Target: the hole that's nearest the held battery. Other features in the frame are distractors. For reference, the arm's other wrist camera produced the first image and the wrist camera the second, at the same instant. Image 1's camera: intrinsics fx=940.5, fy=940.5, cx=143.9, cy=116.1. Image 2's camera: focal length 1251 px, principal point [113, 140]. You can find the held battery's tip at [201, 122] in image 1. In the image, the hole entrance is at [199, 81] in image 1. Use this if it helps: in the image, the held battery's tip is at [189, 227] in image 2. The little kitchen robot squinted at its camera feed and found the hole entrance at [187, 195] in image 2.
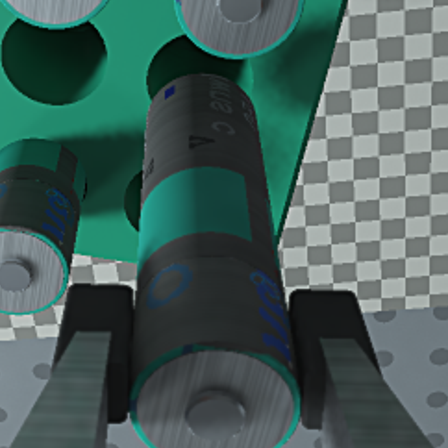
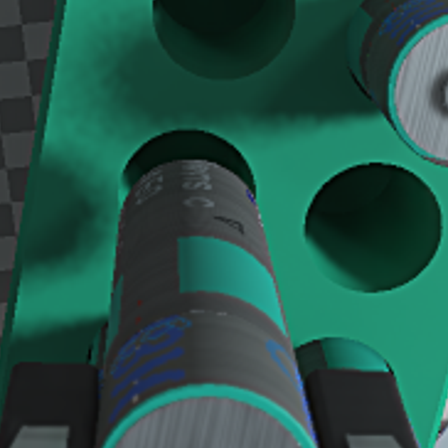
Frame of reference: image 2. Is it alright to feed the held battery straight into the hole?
Yes. It's lined up and straight, so guide it straight in.
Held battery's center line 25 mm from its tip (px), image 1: [205, 204]
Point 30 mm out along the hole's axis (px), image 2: [192, 272]
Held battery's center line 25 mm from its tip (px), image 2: [194, 300]
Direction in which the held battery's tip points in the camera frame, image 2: [0.04, -0.25, 0.97]
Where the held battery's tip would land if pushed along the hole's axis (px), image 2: [187, 192]
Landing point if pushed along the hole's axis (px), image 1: [199, 83]
